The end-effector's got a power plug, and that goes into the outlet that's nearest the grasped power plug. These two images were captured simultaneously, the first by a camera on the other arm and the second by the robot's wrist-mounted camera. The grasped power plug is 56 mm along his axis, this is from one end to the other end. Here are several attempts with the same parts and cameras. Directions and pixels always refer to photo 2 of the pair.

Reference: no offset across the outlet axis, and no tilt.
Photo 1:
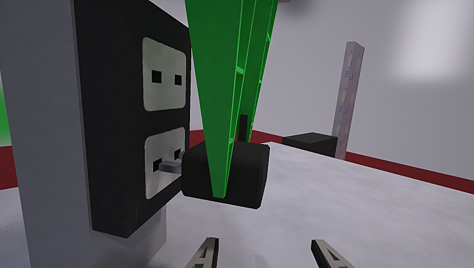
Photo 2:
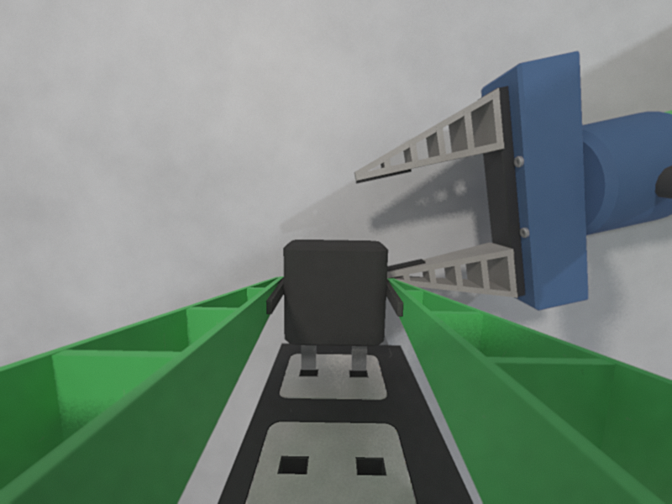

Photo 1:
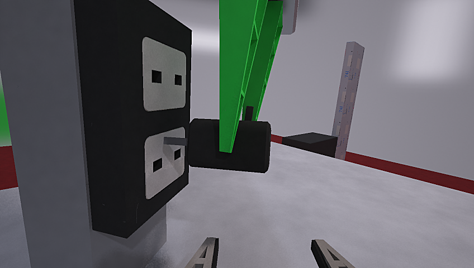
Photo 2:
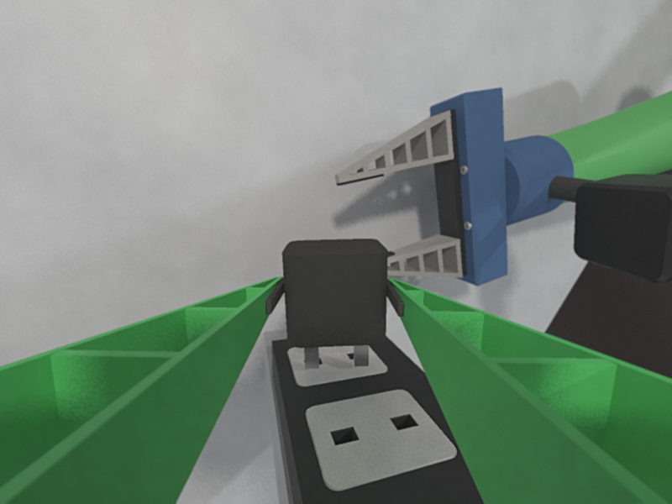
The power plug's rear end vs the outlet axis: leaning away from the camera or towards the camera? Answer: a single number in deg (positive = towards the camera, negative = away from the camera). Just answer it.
3

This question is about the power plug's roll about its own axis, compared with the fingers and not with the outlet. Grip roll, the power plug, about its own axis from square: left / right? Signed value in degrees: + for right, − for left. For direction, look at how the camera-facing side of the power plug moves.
3

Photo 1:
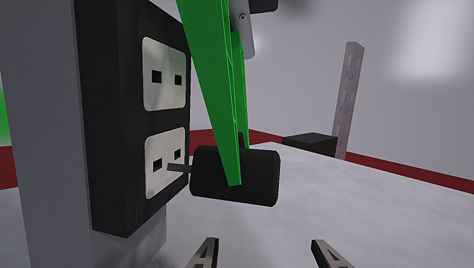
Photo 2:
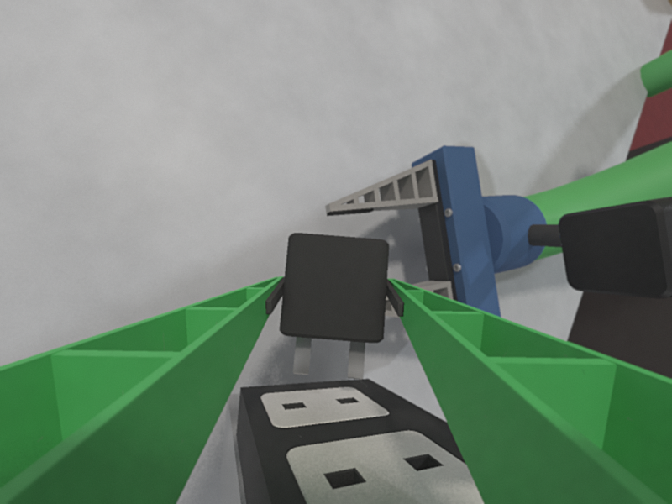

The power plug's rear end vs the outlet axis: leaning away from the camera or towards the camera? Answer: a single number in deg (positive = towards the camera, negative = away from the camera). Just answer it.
2

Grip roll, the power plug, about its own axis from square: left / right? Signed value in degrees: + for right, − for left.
0

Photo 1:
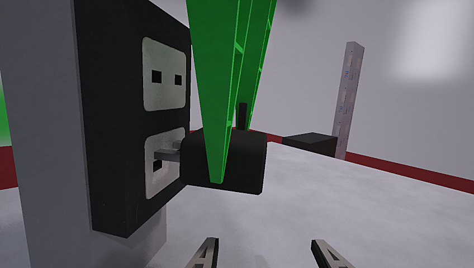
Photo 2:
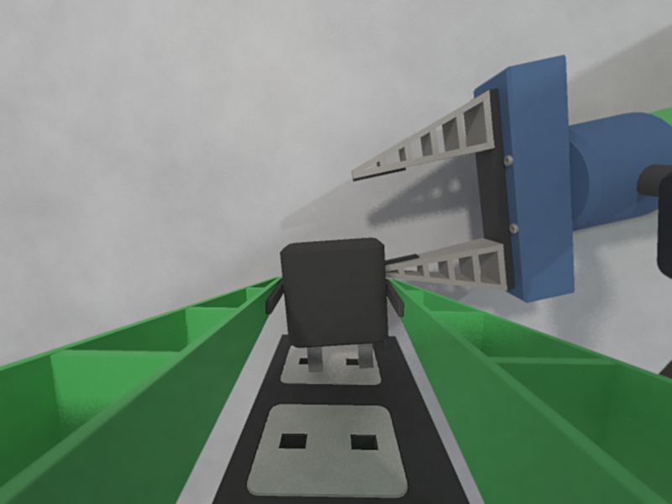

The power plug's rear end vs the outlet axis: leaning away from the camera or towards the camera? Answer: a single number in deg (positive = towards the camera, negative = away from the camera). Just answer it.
-1

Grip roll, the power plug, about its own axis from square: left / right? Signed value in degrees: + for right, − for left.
0
